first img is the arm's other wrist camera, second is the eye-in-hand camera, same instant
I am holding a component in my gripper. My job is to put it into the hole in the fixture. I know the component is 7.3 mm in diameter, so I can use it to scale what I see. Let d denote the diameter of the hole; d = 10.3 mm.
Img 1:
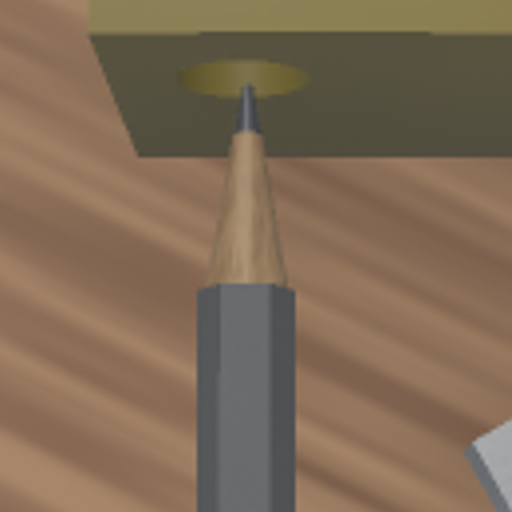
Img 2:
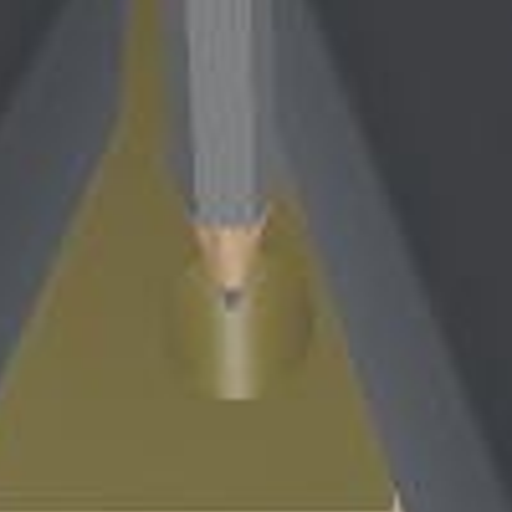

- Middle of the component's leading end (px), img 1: x=248, y=85
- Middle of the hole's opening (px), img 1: x=242, y=79
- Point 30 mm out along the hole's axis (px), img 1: x=239, y=478
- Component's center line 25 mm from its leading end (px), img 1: x=246, y=413
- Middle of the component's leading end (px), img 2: x=232, y=304
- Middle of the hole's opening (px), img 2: x=237, y=322
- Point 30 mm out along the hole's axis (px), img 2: x=229, y=73
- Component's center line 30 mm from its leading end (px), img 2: x=223, y=53
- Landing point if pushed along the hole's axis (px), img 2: x=232, y=305
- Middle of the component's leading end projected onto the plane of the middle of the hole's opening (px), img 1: x=248, y=83
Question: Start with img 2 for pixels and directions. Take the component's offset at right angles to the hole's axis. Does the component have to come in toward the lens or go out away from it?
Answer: in
